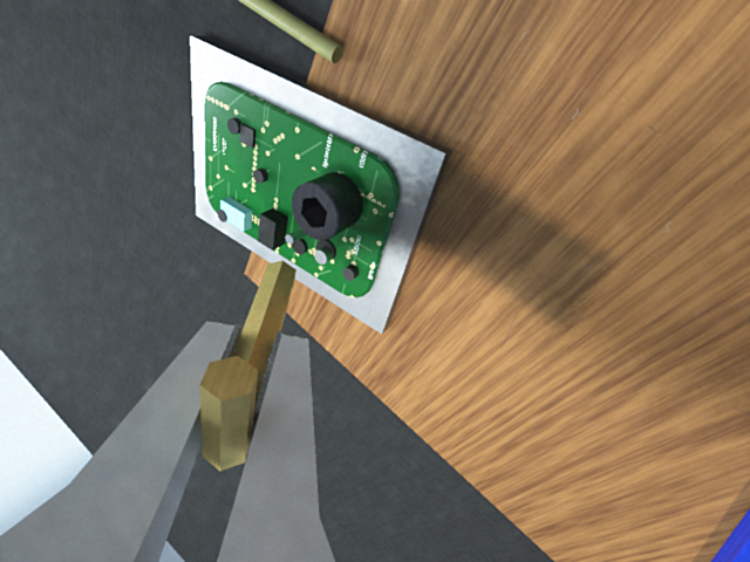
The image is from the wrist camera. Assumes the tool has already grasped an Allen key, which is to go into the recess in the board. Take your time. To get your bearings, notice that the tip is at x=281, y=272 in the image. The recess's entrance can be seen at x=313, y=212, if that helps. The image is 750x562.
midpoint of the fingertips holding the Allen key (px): x=258, y=341
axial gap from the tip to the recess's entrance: 10.2 mm
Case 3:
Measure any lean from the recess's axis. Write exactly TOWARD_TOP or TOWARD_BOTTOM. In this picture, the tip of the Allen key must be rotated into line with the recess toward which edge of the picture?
TOWARD_BOTTOM
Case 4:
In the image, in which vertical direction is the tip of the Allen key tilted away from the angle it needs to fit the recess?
Up
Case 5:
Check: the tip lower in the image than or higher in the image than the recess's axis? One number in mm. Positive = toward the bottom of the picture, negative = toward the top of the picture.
9.6
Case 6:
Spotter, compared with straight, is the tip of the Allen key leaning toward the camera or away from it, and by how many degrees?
Away from the camera, 21°
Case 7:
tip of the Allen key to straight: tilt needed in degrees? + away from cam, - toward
-21°
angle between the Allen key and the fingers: 0 degrees
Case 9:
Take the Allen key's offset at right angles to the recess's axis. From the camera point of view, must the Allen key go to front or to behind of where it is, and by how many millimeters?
To front, 11.7 mm
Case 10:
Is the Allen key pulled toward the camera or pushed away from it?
pushed
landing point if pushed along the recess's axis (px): x=305, y=257
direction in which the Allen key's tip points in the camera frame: [0.03, -0.62, 0.78]
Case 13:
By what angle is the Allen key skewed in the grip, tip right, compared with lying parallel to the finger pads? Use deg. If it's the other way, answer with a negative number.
0
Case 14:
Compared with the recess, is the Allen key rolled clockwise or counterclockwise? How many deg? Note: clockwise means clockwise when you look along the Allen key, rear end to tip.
0 degrees
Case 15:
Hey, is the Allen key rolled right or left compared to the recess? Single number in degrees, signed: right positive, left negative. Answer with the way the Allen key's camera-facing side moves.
0
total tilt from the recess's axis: 31 degrees
